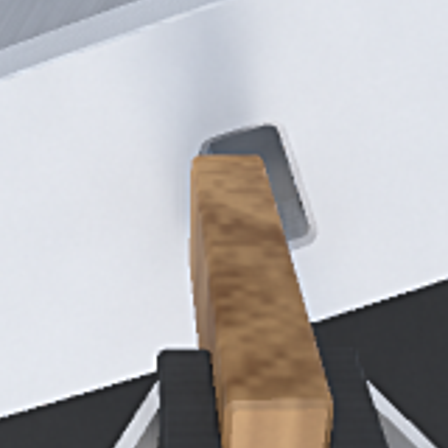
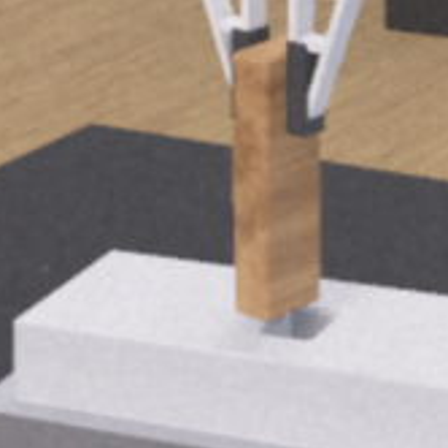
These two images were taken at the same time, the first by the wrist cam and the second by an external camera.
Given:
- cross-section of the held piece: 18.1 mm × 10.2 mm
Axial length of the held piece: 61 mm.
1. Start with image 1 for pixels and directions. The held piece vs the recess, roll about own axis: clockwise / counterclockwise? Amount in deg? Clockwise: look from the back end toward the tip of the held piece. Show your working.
Across its tip, its midline runs from (194, 211) to (255, 211)
Matched to the recess, that would run from (196, 221) to (253, 202)
So it's rolled about 20° clockwise
Answer: clockwise, 20°

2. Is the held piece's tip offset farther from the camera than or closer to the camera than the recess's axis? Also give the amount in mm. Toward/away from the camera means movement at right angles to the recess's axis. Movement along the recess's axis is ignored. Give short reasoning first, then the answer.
Image 1: tip at (225, 211), recess at (259, 193)
Image 2: tip at (277, 306), recess at (300, 322)
Let g be the gap along the axis, d the offset away from image 1's camera, and s the offset to the right in image 1
s ≈ -5.5 mm
In image 1 it looks 1.3 mm out along the axis: 0.39 g + 0.92 d + 0.04 s = 1.3
In image 2 it looks 3.4 mm out along the axis: 0.94 g - 0.31 d - 0.16 s = 3.4
Solving: g = 2.8 mm, d = 0.5 mm
Answer: farther, 0.5 mm

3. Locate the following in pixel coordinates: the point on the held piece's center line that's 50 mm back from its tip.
(262, 415)

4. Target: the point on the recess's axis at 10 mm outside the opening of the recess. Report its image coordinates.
(267, 220)

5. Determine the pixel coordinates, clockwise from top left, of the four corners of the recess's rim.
(204, 147), (276, 123), (312, 237), (243, 259)

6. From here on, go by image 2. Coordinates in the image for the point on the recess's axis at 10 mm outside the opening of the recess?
(300, 280)

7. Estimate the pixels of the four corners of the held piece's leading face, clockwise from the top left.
(237, 312), (287, 291), (317, 301), (267, 322)

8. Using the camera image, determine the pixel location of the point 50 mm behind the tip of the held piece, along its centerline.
(276, 94)

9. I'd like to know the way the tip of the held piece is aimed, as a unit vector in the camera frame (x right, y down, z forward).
[0.08, 0.93, 0.37]

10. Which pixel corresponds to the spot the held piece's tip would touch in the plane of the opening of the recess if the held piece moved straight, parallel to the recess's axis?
(277, 318)

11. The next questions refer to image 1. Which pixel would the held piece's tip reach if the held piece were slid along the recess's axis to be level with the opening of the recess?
(223, 204)
